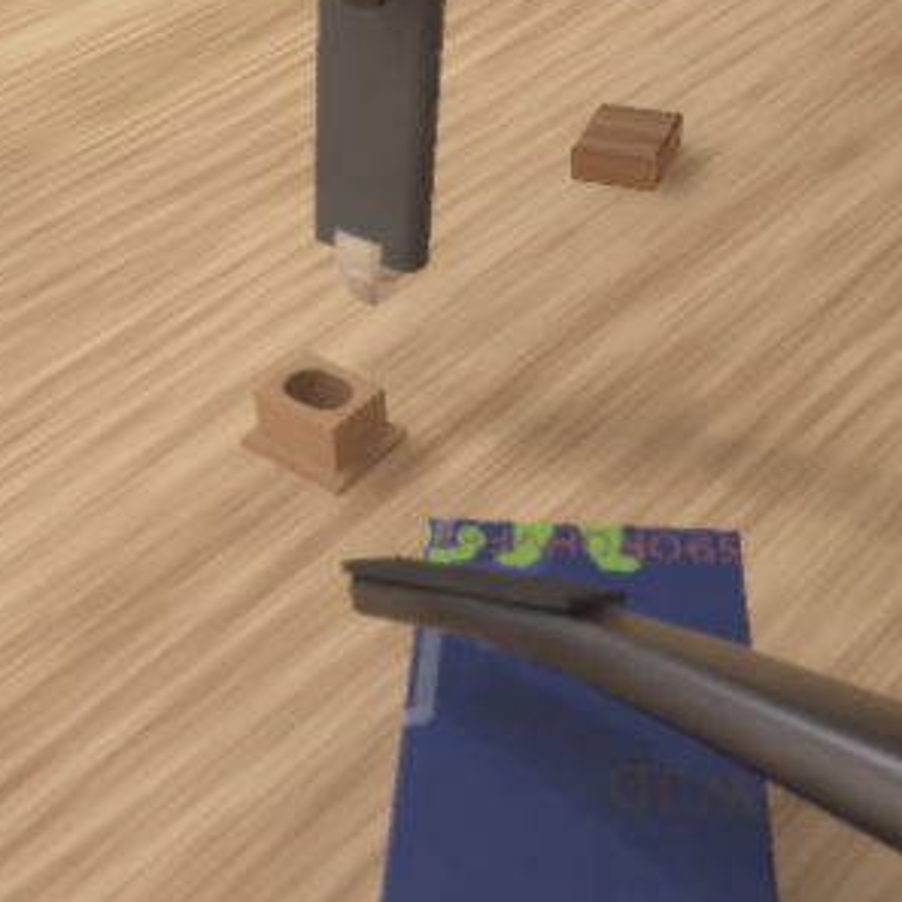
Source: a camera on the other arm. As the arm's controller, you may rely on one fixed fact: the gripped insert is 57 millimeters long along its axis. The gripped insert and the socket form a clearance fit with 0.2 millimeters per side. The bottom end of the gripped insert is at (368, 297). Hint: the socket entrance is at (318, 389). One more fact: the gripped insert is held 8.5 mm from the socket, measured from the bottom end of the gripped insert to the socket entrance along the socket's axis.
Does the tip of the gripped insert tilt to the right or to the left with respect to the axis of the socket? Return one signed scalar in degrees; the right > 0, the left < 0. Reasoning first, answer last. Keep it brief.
Tip at (368, 297)
30 mm back along its center line: (376, 90)
If it were straight, that would be at (353, 102)
The difference has a component of 24.9 px to the right
At about 7.82 px/mm, that's 24.9 / 7.82 = 3.2 mm
Its back end leans asin(3.2 / 30) = 6° that way, so its tip points to the left
Answer: -6

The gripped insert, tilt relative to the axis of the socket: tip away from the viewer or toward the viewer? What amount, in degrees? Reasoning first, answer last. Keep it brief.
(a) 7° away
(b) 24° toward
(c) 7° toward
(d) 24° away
Tip at (368, 297)
30 mm back along its center line: (376, 90)
If it were straight, that would be at (353, 102)
The difference has a component of 12.4 px away from the viewer
At about 3.62 px/mm, that's 12.4 / 3.62 = 3.4 mm
Its back end leans asin(3.4 / 30) = 7° that way, so its tip points toward the viewer
Answer: c

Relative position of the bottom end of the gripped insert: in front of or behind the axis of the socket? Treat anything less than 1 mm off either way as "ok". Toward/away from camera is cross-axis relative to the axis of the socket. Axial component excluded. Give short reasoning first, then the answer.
Tip at (368, 297), socket at (318, 389)
Gap along the axis ≈ 8.5 mm
Pushed straight in, it lands at (372, 345)
Its miss has a component of 38.2 px away from the viewer
Scale that way ≈ 4.26 px/mm
Offset = 38.2 / 4.26 = 9.0 mm
Answer: Behind

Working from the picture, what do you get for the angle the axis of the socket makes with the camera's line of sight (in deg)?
52

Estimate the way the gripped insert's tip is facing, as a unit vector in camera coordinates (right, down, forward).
[-0.01, 0.83, 0.55]

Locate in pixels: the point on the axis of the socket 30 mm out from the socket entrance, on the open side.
(298, 203)
